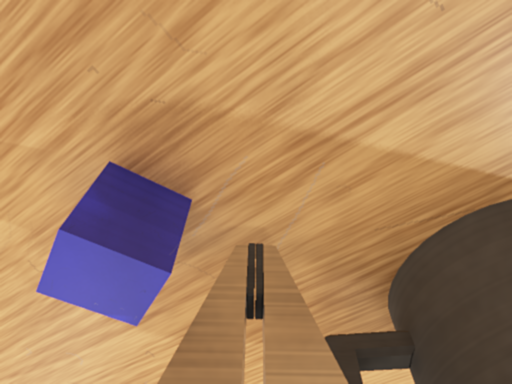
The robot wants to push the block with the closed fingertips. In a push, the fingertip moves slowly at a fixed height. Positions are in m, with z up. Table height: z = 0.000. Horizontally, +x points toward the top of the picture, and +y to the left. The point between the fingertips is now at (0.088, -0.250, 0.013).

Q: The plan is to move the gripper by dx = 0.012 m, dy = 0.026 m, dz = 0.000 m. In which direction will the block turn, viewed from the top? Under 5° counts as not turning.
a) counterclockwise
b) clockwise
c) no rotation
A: a

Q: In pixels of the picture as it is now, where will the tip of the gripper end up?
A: (164, 223)

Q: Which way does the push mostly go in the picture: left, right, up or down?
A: left

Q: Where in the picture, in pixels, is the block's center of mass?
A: (122, 240)

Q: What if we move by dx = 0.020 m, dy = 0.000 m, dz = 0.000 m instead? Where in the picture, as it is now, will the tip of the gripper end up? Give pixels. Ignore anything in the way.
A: (255, 201)

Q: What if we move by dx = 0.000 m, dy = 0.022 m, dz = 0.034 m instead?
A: (155, 360)

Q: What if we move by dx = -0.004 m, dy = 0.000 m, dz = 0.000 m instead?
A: (255, 263)

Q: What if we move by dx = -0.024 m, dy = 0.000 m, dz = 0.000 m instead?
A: (255, 306)

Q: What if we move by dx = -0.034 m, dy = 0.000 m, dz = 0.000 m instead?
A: (255, 323)
